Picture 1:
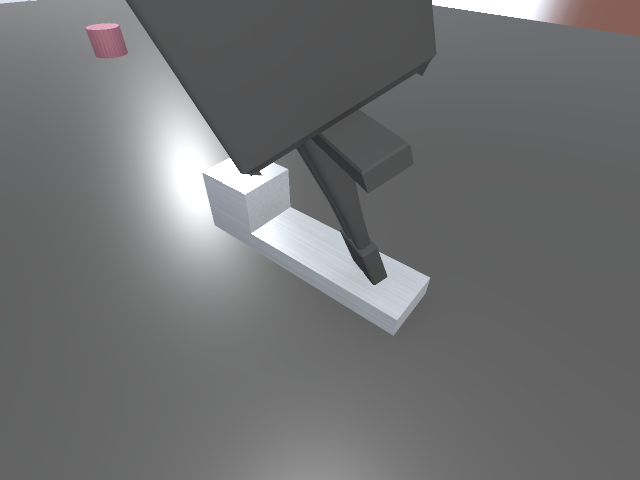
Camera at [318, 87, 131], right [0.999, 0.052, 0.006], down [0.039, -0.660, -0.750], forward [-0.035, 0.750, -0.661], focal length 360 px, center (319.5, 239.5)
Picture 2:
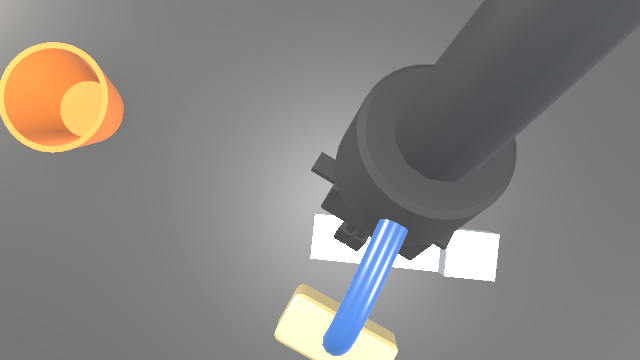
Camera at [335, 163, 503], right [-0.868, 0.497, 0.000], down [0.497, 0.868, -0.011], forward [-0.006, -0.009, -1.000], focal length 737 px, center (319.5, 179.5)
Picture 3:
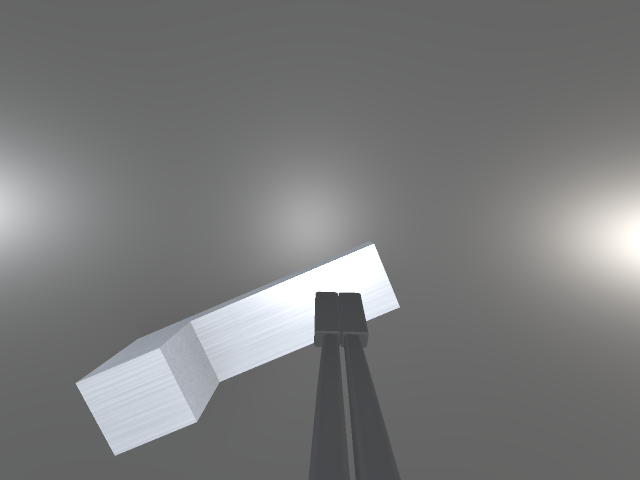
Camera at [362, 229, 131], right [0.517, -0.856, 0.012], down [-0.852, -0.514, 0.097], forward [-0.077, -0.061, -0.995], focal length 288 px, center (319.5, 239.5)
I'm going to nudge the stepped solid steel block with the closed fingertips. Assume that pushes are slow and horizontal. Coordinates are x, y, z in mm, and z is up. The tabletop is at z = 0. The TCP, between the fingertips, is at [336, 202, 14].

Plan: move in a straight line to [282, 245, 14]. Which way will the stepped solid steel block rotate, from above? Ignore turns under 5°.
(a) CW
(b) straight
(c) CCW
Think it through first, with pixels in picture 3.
The push goes from [337, 298] to [186, 354].
In picture 3, it goes mostly left.
The center of mass is at [225, 344].
The push's line passes through the center of mass.
Pushing left, through the center of mass, slides it with almost no turn.
Answer: b

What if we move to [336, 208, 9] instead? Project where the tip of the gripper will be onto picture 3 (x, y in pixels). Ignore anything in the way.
[326, 289]

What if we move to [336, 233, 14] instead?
[273, 261]

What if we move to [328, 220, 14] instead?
[291, 294]

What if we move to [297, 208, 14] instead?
[278, 368]

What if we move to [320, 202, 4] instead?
[318, 320]

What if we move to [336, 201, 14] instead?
[340, 300]
